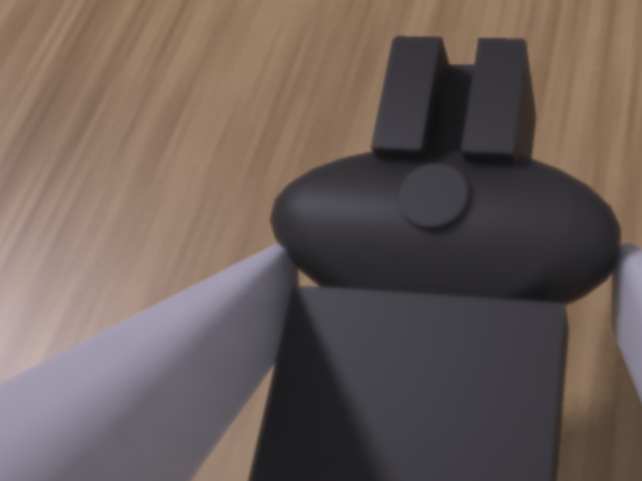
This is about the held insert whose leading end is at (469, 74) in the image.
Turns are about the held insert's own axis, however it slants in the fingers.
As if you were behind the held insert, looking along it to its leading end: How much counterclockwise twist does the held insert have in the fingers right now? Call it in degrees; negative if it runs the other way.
6
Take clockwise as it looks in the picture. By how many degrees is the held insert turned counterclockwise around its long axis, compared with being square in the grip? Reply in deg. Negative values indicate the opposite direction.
6
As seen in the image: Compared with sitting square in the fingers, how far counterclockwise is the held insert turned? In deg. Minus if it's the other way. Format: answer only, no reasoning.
6
